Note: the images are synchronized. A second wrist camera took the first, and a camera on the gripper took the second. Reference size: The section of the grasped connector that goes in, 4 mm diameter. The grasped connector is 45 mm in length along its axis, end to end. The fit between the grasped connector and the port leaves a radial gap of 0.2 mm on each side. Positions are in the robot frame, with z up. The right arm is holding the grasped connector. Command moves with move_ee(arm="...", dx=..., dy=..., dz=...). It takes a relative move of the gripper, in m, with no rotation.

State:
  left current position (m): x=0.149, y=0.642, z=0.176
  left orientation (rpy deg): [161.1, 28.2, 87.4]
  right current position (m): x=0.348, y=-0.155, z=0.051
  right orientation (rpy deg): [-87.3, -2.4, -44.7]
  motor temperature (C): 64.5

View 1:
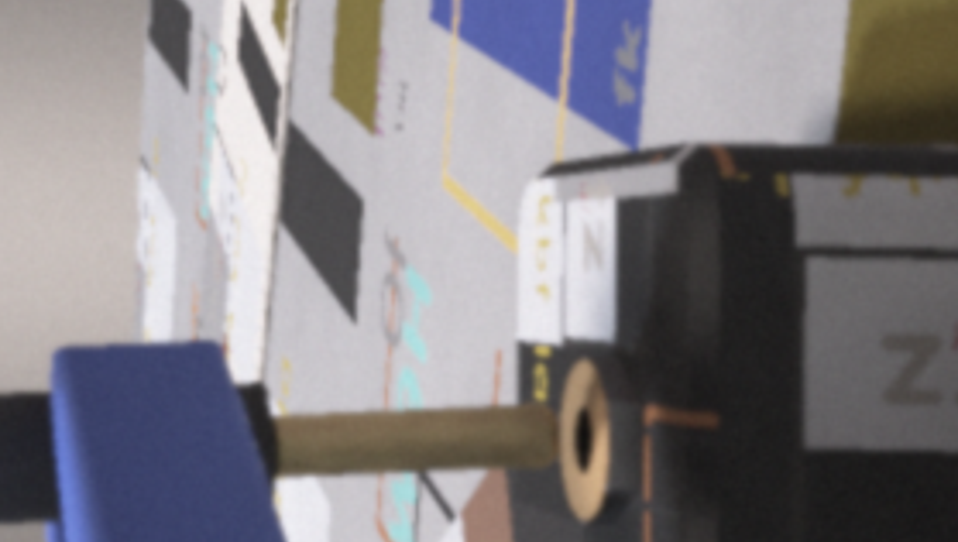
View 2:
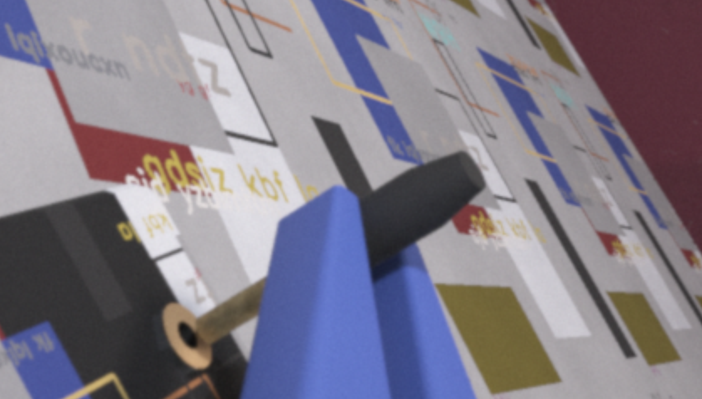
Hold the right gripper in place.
move_ee(arm="right", dx=0.000, dy=0.000, dz=0.000)
